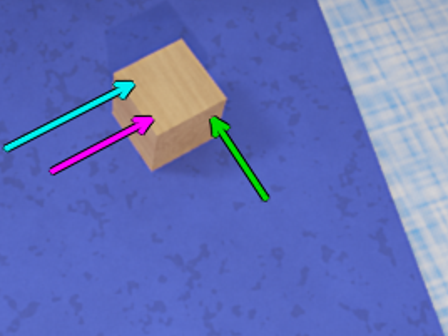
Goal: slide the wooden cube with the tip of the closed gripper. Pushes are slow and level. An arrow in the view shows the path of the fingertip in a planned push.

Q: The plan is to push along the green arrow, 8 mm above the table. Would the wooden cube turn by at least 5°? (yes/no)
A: yes
